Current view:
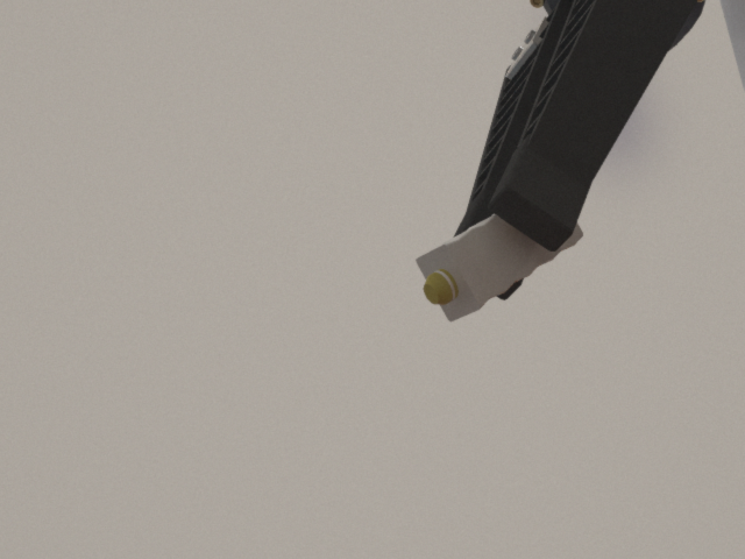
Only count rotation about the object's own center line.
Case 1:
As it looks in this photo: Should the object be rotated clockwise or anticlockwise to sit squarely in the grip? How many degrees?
anticlockwise, 16°
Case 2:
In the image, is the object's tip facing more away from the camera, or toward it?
toward
